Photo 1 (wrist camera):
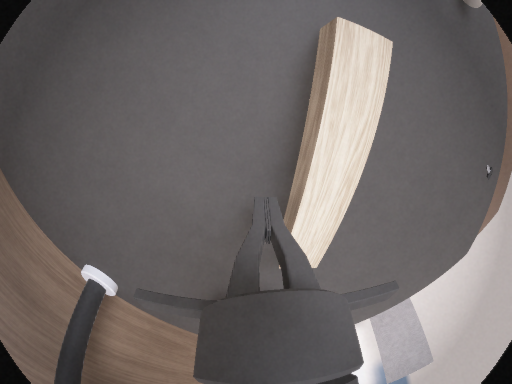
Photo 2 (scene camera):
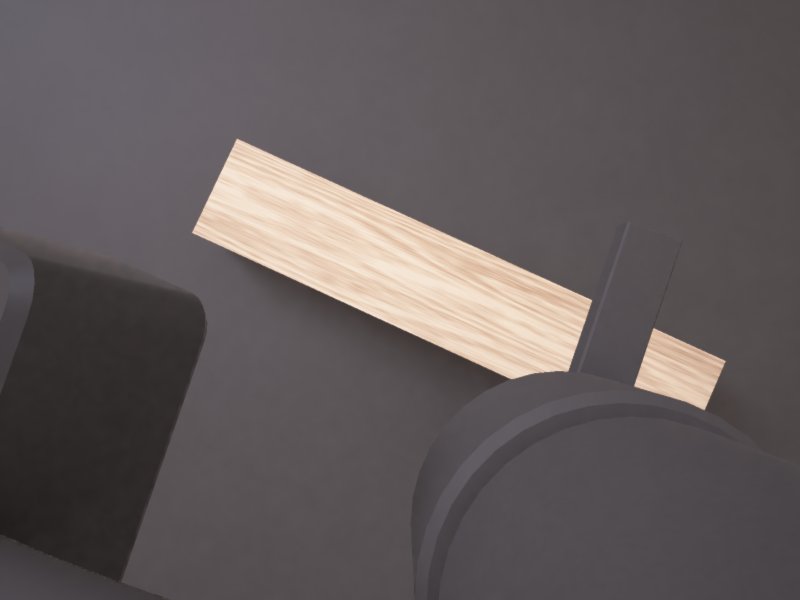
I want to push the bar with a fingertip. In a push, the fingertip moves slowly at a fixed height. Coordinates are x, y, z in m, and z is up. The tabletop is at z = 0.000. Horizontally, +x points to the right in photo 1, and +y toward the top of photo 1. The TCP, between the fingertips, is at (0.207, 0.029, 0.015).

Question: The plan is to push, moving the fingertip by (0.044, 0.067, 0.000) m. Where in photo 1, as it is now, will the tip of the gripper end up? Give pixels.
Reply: (336, 116)

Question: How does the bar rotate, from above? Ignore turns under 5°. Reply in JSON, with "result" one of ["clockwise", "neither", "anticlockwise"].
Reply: {"result": "clockwise"}
